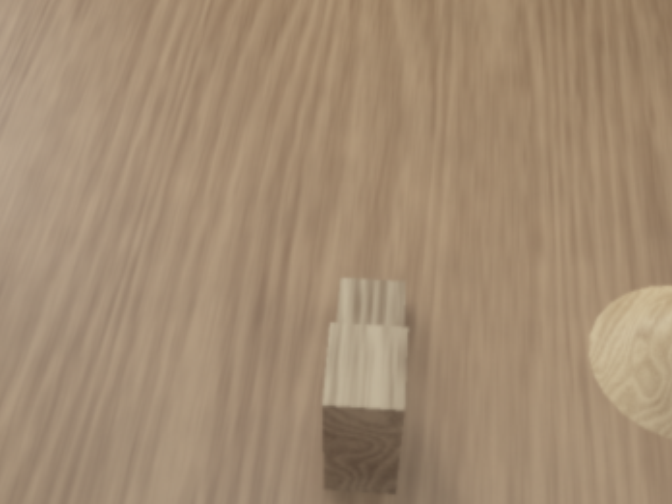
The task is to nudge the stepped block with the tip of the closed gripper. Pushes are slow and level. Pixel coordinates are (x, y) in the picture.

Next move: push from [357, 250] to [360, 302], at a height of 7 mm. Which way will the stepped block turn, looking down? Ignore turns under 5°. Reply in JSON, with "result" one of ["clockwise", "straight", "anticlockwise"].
{"result": "straight"}
